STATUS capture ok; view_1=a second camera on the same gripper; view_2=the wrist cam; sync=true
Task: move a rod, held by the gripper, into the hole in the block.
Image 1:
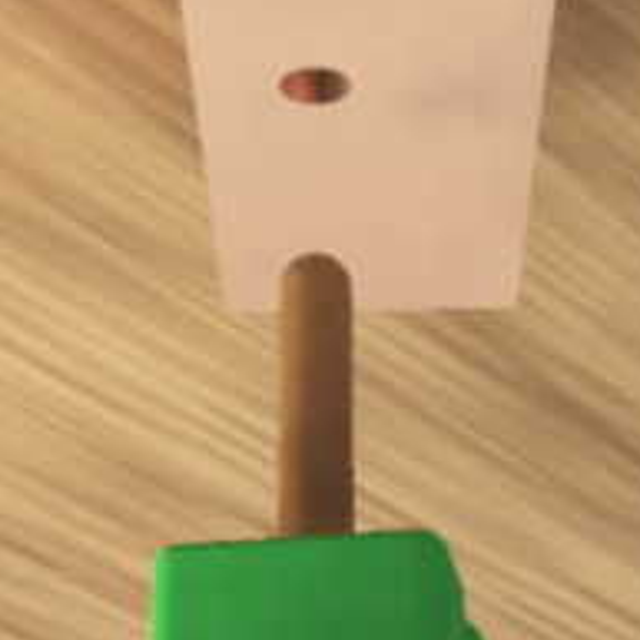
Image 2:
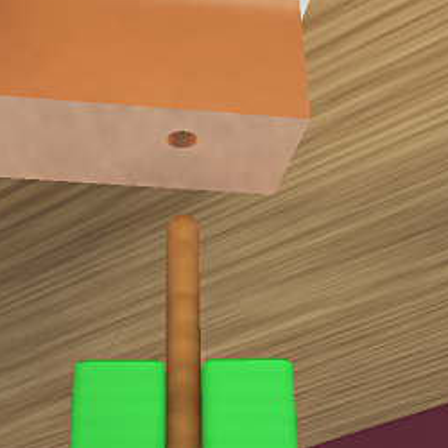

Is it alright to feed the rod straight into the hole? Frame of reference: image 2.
Yes. It's lined up and straight, so push it straight in.
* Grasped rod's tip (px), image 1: (315, 257)
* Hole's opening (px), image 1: (315, 86)
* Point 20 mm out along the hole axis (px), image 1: (315, 377)
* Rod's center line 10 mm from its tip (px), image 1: (315, 410)
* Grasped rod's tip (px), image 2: (182, 215)
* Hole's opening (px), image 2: (181, 139)
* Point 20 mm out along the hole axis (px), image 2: (182, 269)
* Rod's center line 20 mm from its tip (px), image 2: (183, 358)
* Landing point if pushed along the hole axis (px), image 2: (181, 139)
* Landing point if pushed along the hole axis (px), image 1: (315, 86)
